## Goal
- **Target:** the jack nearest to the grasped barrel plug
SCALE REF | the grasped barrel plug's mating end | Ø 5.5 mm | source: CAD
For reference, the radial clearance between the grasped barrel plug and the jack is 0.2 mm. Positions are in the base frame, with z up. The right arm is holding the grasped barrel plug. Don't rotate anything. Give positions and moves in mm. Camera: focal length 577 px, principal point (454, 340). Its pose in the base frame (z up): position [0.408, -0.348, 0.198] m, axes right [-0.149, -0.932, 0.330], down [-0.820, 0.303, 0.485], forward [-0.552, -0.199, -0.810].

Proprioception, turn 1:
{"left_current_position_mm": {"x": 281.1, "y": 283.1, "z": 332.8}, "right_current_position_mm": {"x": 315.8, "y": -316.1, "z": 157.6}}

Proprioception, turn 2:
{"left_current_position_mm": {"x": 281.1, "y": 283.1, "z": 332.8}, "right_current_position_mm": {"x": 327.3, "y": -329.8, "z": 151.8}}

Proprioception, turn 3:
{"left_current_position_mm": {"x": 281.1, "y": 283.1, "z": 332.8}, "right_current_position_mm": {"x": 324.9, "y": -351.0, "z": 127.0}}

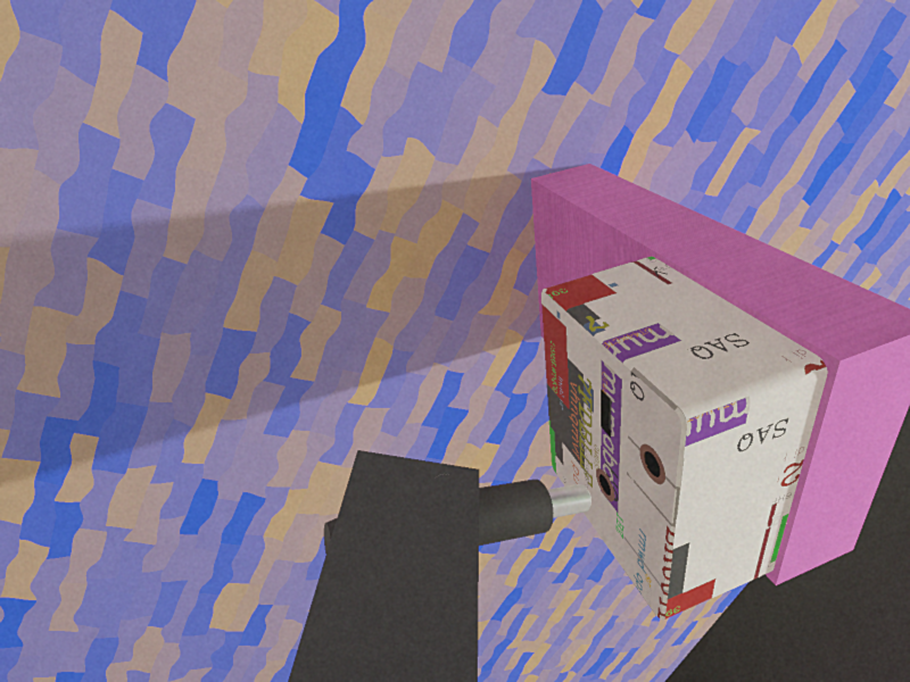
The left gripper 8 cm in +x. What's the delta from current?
{"x": 80.0, "y": 0.0, "z": 0.0}
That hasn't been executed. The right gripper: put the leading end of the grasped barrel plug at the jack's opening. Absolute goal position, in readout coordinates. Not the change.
{"x": 323.8, "y": -368.3, "z": 124.6}
